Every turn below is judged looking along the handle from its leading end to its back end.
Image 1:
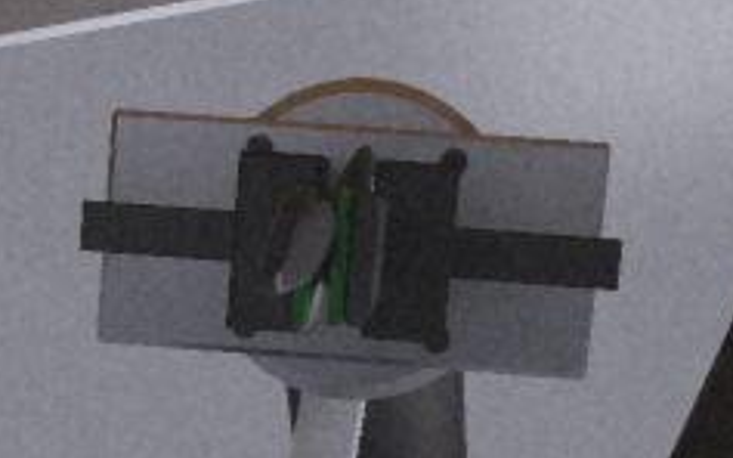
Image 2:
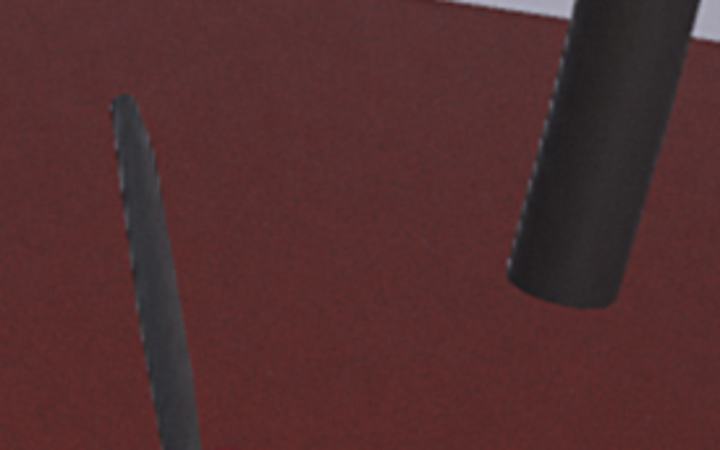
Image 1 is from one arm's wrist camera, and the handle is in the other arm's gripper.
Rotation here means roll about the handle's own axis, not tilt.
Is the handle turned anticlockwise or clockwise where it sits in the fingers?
Clockwise
